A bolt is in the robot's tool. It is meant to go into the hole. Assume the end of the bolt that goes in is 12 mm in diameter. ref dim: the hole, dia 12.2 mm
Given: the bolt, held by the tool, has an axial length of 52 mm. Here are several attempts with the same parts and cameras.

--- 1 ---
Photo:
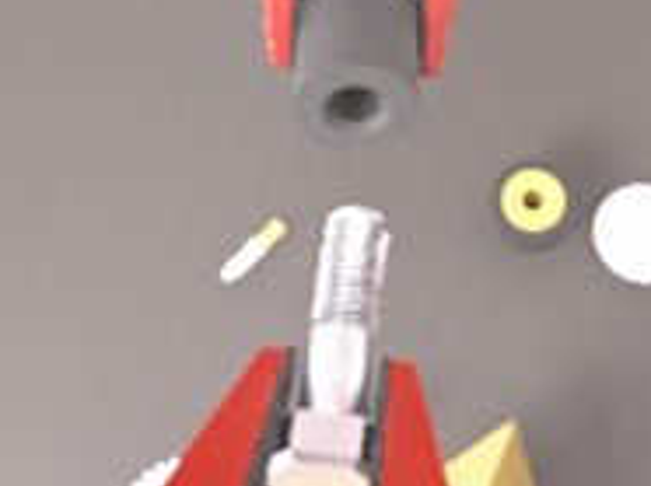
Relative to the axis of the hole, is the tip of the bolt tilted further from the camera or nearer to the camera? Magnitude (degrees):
0 degrees
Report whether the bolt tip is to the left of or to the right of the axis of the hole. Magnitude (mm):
0.6 mm right

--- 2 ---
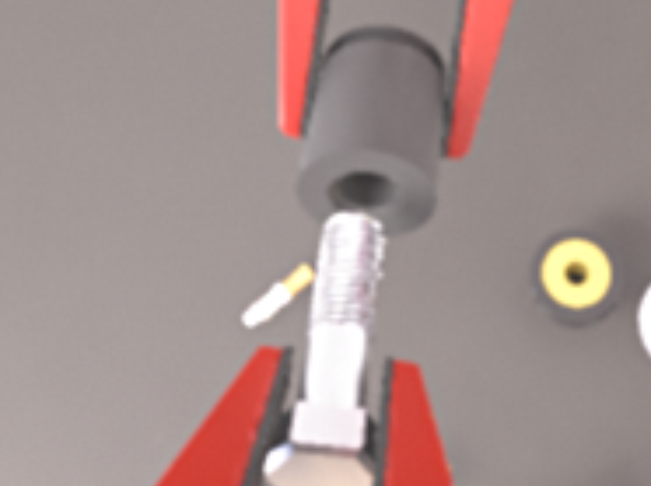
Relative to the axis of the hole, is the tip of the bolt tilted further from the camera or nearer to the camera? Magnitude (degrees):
4 degrees further
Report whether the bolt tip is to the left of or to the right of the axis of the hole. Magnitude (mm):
1.4 mm left

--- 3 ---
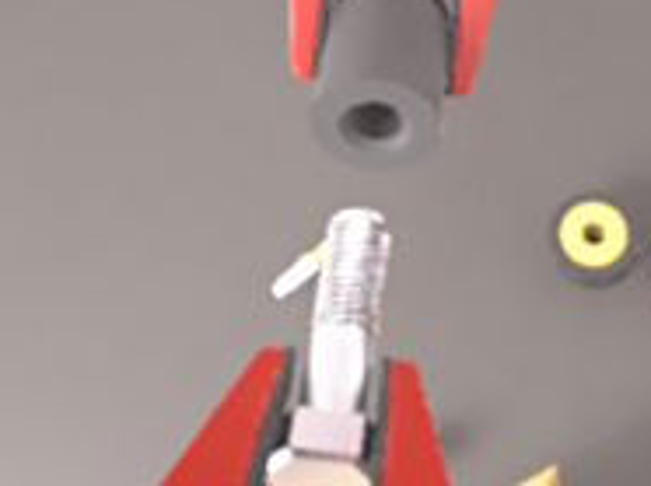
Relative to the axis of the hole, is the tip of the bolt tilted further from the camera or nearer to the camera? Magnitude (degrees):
1 degree further
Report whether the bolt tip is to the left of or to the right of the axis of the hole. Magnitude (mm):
0.1 mm left

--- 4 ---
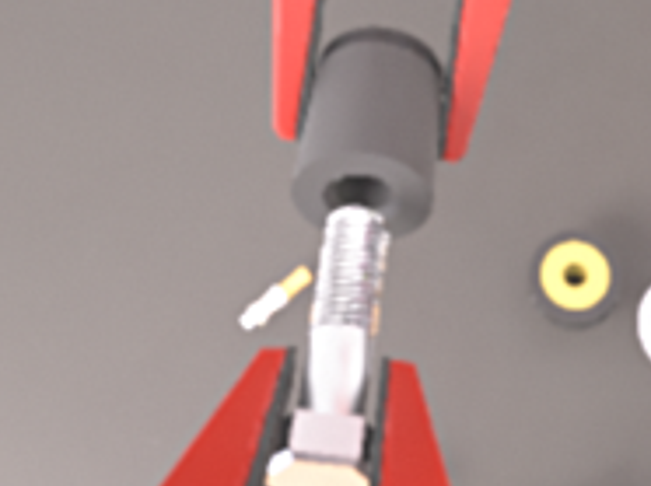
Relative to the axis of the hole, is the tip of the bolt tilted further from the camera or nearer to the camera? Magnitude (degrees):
0 degrees
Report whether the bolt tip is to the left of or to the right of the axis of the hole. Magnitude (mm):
0.0 mm

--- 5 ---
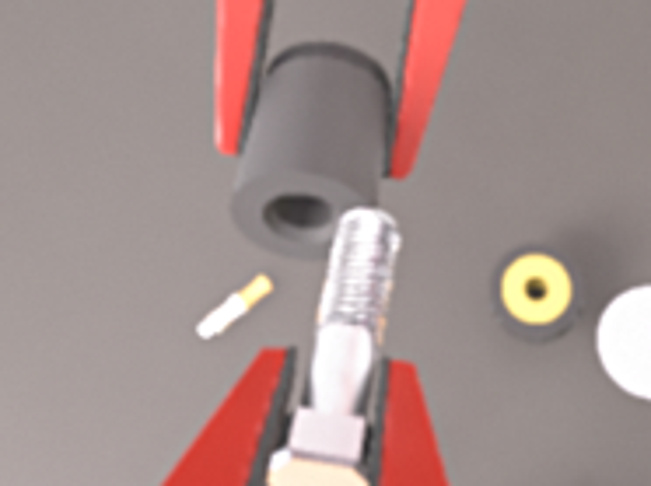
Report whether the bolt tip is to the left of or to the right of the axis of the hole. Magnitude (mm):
13.4 mm right

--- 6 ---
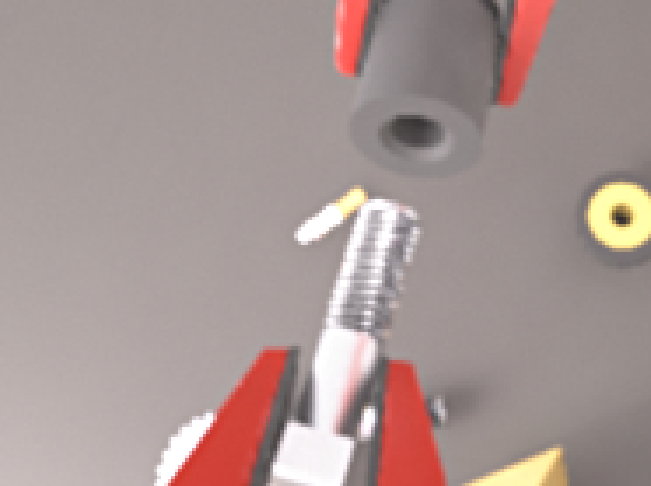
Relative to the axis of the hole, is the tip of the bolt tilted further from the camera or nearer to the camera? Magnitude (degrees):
6 degrees nearer
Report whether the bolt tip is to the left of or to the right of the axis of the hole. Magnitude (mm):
1.7 mm left

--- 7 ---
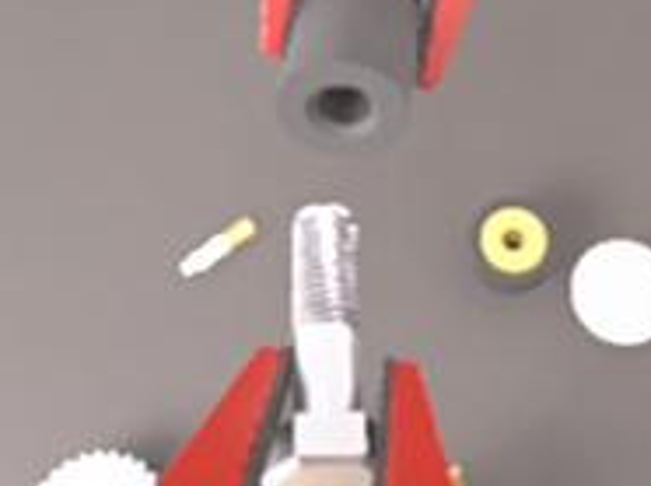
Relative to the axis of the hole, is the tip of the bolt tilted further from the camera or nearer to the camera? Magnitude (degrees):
1 degree nearer

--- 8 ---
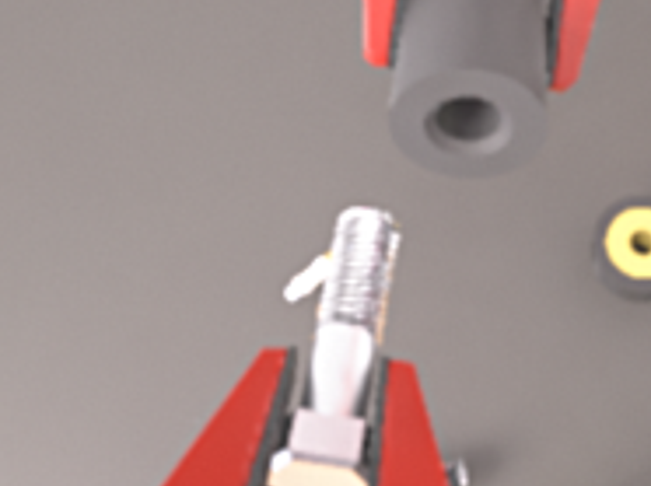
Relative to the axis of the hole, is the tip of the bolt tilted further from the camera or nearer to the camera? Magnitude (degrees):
0 degrees
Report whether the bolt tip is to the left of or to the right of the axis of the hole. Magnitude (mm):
16.9 mm left
